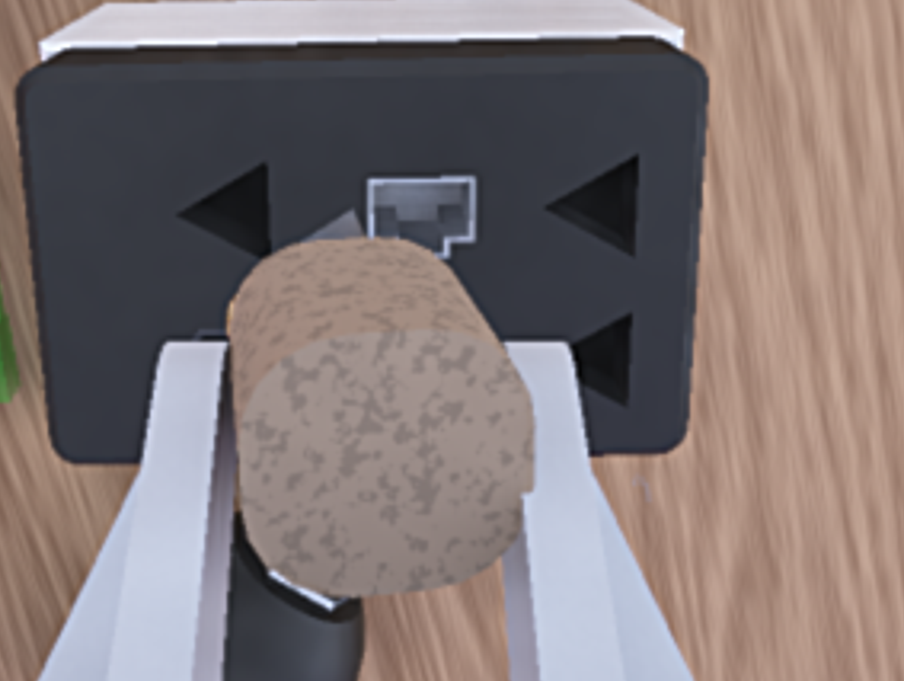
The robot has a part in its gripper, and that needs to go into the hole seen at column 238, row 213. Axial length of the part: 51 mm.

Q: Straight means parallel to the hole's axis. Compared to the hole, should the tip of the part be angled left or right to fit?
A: Right.

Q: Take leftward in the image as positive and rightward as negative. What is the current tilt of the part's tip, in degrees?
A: 7.0°

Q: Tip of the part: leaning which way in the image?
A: Left

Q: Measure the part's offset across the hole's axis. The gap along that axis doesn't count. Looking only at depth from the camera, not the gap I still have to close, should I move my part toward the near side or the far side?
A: Toward the far side.

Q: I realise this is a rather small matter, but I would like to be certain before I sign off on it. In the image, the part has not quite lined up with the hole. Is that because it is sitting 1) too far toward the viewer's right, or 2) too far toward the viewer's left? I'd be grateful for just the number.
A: 1

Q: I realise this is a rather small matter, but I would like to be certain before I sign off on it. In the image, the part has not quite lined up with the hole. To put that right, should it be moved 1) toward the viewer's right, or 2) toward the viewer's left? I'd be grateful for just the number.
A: 2

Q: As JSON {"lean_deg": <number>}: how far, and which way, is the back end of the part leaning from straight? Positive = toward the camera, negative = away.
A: {"lean_deg": 3.6}

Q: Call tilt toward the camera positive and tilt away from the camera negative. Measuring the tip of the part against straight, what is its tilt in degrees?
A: -3.6°
